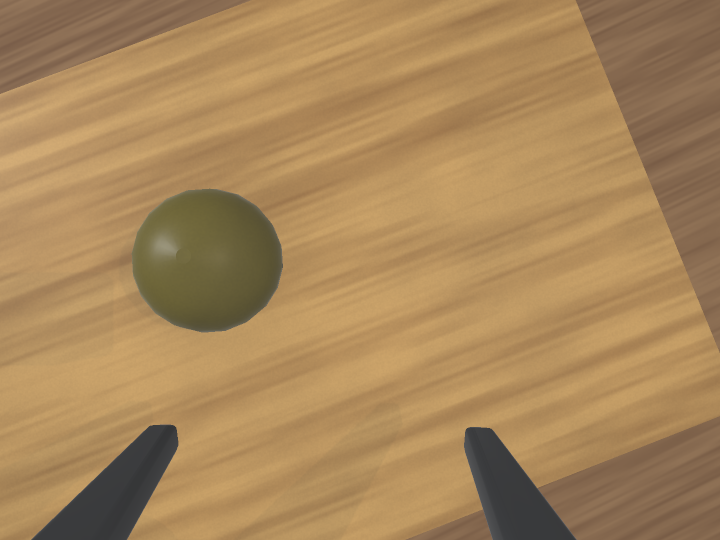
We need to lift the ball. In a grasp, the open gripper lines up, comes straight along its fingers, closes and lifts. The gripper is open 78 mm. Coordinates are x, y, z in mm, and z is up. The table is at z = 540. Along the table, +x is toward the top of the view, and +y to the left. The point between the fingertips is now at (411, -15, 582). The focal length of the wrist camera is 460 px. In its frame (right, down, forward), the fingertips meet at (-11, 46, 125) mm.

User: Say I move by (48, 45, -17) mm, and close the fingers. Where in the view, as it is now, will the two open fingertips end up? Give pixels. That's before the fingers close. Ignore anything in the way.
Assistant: (57, 264) and (306, 266)

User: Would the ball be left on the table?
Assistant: No.

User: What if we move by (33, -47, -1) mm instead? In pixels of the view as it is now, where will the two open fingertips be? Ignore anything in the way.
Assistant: (350, 315) and (632, 317)

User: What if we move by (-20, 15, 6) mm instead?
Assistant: (111, 523) and (414, 525)
